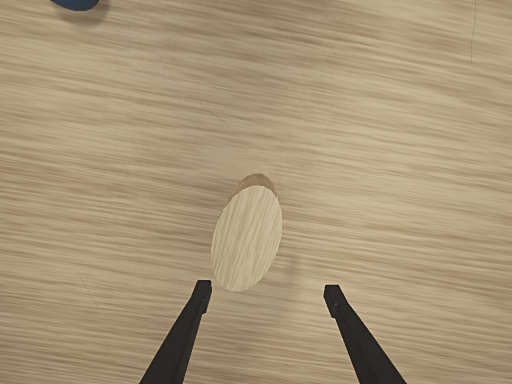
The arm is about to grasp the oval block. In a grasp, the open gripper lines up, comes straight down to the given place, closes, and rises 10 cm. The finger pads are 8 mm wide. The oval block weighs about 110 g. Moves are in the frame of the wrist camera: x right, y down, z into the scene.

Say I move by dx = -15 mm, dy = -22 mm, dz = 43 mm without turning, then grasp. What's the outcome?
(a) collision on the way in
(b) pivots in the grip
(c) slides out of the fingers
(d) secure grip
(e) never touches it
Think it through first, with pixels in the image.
Open fingertips: (205, 237) and (289, 240)
Their height above the table: 34 mm
Way in: clear.
The fingers overlap it by 10 mm from their tips.
Width at the pads: 55 mm
Once gripped, the pads press on it about 10° from head-on.
Weight: about 110 g
Center of mass: (247, 230), 3 mm horizontally from the middle of where it's gripped
The pads can hold that.
Answer: d

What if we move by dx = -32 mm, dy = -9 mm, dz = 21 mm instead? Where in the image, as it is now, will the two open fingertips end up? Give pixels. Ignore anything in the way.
(175, 261) and (271, 264)

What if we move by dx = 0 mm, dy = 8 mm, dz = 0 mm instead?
(211, 298) and (323, 302)
